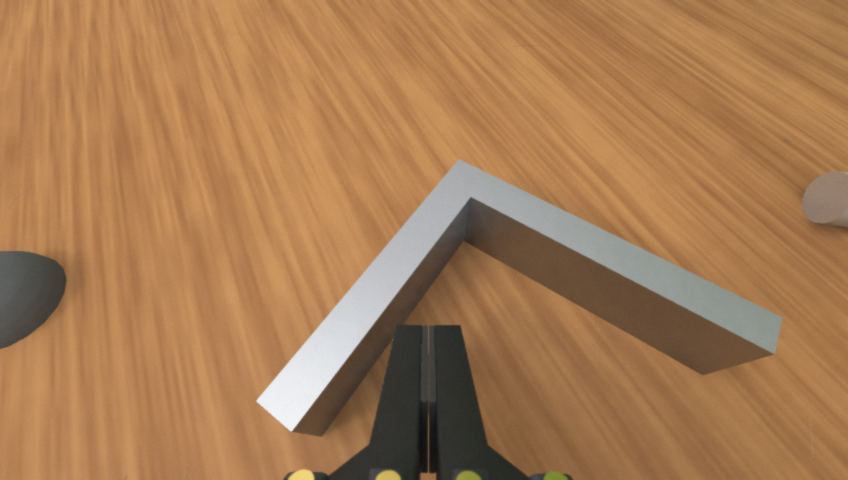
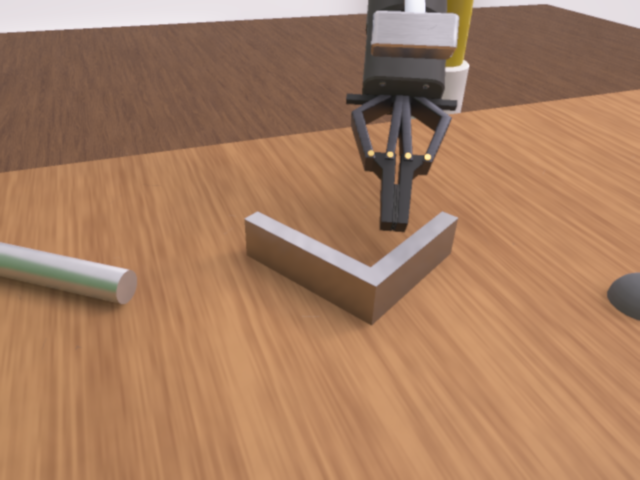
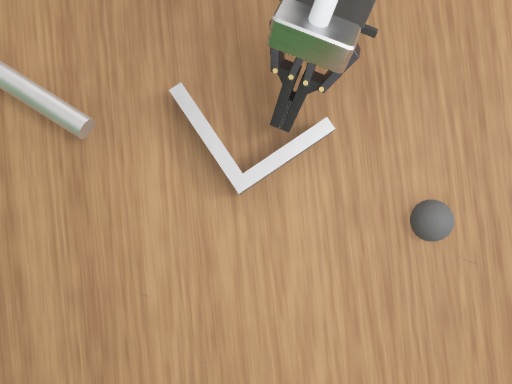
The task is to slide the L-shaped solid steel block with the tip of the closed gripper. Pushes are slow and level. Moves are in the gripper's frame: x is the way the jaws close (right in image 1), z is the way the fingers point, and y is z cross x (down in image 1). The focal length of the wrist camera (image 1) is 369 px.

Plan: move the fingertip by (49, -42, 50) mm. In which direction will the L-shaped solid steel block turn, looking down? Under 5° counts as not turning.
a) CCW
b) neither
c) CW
b

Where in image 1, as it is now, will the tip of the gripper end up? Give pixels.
(548, 194)

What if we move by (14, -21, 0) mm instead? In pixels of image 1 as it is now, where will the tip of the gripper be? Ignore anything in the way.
(475, 299)

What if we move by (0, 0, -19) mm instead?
(428, 401)
